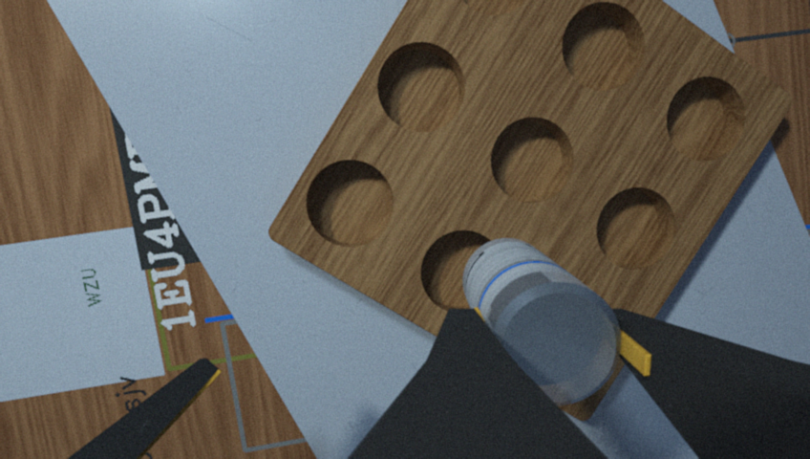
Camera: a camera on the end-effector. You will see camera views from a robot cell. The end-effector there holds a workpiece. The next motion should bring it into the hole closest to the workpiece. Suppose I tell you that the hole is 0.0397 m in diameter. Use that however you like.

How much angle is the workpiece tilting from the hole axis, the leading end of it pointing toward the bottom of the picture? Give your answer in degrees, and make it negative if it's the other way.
-3
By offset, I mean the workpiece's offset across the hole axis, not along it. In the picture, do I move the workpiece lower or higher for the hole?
Move it lower in the picture.
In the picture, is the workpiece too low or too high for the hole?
It's too high in the picture.
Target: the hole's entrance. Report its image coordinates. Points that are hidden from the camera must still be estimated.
[462, 272]
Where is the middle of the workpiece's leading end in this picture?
[504, 279]
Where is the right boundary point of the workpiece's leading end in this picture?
[542, 279]
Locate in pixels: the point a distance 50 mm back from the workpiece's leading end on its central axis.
[541, 326]
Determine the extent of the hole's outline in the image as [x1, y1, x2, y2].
[420, 230, 503, 313]
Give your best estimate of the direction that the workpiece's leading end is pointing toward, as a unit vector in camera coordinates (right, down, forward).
[0.00, -0.15, 0.99]
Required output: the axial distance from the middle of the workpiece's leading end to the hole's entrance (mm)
58.6 mm
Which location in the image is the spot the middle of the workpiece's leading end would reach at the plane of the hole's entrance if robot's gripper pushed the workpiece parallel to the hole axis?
[469, 254]
